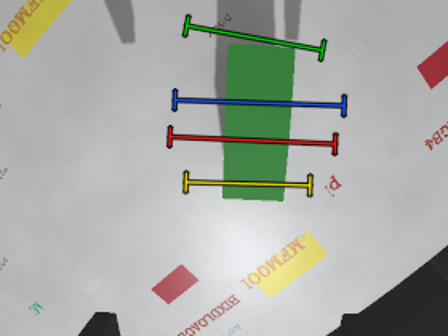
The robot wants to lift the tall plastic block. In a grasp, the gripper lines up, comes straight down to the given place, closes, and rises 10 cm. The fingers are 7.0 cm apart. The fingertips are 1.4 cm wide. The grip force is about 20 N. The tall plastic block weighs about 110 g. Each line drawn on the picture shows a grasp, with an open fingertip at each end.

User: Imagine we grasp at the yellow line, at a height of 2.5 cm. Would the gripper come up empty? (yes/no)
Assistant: no
